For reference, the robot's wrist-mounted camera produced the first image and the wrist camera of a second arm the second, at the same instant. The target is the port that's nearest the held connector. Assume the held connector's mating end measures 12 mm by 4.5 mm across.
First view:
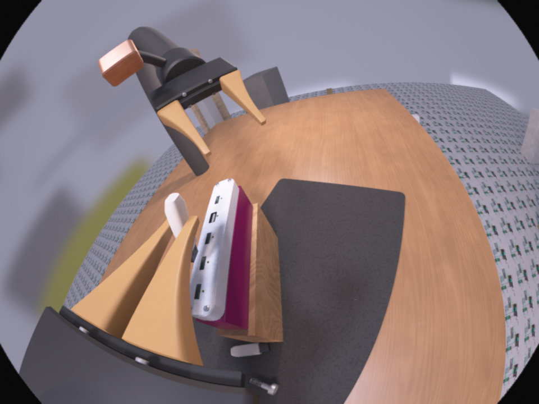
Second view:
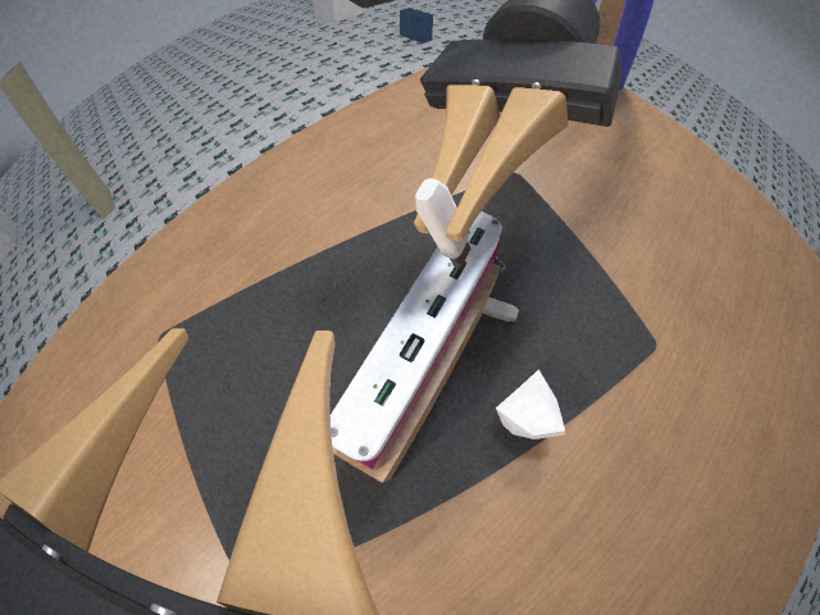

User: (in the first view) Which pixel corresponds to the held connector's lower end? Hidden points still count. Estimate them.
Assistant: (193, 256)
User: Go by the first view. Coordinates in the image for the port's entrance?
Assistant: (202, 263)
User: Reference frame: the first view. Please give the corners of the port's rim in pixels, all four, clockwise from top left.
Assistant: (201, 256), (206, 255), (204, 269), (199, 270)
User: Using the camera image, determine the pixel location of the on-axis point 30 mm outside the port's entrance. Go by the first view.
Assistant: (178, 242)
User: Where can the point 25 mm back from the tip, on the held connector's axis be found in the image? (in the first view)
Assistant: (183, 231)
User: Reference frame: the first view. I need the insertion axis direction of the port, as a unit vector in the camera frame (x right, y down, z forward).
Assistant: [0.34, 0.68, 0.65]
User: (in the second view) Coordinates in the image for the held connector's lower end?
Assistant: (462, 257)
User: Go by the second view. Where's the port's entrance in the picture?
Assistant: (458, 269)
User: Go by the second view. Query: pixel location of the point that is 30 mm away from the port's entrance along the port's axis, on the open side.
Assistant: (465, 234)
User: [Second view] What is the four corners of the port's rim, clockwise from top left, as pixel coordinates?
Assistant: (459, 258), (467, 262), (457, 280), (448, 276)
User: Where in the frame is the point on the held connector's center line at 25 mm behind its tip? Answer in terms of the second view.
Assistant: (447, 228)
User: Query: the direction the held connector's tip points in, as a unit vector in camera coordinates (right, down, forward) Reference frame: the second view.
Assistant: [0.37, 0.40, 0.84]
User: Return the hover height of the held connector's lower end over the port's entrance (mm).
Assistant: 11
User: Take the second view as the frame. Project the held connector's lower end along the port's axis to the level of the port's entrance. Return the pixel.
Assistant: (459, 269)
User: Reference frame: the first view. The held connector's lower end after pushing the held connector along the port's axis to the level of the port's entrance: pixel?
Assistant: (202, 263)
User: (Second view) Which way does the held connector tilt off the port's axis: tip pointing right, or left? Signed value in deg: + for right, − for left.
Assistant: 21
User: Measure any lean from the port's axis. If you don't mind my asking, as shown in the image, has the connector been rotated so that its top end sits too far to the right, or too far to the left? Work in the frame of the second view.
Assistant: Its top end sits 21° too far to the left.
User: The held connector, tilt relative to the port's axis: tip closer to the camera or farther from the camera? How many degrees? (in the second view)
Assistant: 6° farther
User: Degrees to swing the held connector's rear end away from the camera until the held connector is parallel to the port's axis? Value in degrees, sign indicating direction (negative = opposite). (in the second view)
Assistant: 6
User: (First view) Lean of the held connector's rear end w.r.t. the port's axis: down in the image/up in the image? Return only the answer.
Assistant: Up
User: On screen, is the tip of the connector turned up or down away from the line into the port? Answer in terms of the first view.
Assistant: down
